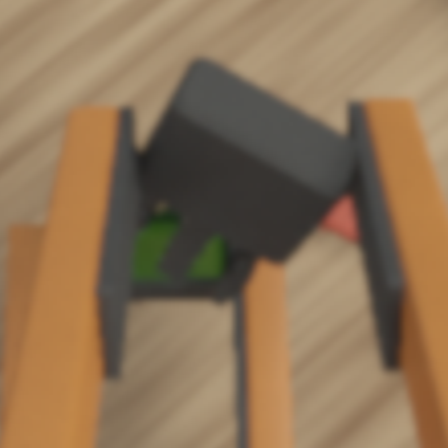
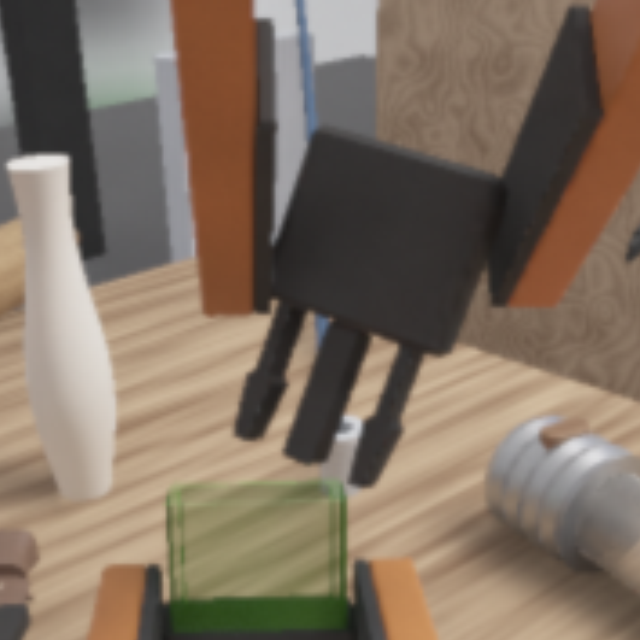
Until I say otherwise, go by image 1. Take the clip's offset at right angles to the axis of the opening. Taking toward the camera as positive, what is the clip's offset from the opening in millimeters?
14 mm
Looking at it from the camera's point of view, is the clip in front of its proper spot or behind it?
front
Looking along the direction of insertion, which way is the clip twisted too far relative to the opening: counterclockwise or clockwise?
clockwise
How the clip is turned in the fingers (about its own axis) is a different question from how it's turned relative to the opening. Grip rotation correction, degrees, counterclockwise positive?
+24°
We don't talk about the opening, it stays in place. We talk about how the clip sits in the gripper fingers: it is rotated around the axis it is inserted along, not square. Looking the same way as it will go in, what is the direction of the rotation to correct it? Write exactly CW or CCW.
CCW
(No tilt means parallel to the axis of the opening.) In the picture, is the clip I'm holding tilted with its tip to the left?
Yes
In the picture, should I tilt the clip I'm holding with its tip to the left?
No
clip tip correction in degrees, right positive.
21
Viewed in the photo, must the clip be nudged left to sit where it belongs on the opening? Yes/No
Yes
